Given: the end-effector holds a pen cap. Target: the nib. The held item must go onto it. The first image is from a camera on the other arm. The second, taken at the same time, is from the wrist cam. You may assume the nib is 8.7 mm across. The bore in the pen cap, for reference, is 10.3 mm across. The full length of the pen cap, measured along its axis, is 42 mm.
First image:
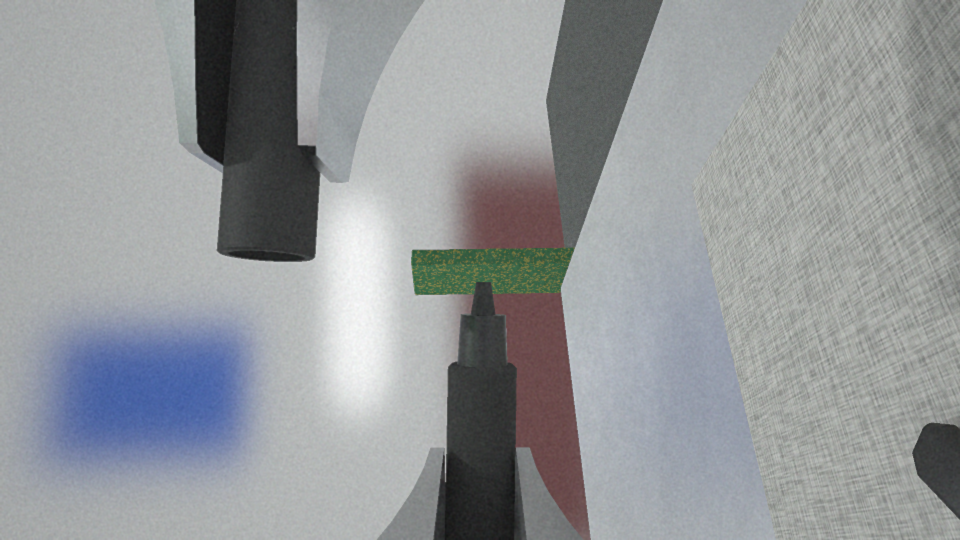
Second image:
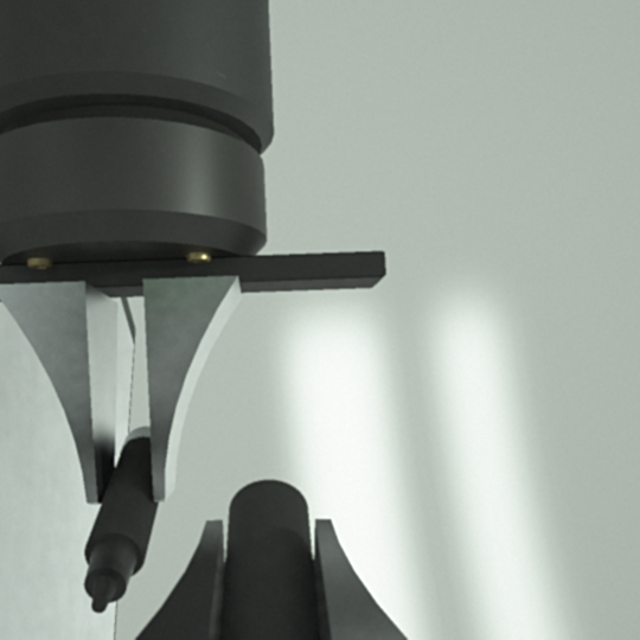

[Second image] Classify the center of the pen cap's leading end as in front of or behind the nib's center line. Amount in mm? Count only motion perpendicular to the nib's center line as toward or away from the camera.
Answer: In front, 26.0 mm
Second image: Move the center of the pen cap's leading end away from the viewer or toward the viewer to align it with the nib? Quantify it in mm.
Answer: Away, 26.0 mm
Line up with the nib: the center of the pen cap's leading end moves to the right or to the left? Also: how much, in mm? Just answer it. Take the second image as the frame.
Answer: Left, 25.6 mm
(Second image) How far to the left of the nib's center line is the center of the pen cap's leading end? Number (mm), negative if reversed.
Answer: -25.6
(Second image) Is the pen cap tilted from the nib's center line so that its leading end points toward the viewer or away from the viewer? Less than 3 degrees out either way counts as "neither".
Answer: Toward
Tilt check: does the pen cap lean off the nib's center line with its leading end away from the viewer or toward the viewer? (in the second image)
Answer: Toward
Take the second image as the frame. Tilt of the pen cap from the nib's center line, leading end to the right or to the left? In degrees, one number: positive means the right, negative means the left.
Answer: -1
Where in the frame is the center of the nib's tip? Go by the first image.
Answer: (483, 281)
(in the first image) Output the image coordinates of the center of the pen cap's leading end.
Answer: (267, 256)
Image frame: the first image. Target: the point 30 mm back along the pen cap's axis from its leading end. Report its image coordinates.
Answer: (281, 52)
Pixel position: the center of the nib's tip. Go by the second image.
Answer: (98, 607)
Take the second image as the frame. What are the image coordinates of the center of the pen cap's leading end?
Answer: (268, 511)
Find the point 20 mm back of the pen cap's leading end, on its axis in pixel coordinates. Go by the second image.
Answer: (269, 605)
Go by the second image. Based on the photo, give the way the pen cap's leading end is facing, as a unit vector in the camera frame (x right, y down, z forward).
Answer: [-0.01, -0.40, 0.92]
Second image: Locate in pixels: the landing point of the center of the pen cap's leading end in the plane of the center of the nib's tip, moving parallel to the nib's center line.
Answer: (268, 500)
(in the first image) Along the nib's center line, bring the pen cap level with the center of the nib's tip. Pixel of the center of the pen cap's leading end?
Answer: (266, 277)
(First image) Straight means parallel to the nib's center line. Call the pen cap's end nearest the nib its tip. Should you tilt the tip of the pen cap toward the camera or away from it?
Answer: away
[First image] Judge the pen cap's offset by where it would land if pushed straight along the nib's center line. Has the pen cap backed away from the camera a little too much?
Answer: No
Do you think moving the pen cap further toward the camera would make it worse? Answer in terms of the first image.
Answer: Yes
